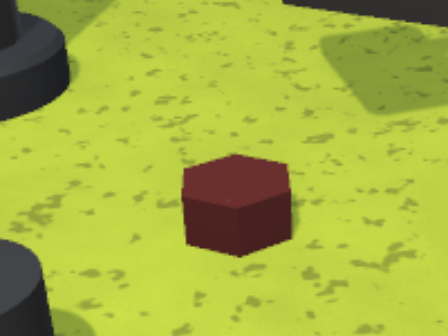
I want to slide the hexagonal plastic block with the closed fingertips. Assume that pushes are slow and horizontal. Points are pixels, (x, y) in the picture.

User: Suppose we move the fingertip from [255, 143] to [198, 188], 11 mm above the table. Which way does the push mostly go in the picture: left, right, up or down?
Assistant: left

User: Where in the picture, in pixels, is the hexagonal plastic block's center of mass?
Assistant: [237, 203]

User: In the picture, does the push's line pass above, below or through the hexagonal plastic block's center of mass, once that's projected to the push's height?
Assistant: Above it

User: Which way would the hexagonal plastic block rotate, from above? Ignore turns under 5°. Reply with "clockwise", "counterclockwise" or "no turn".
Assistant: counterclockwise
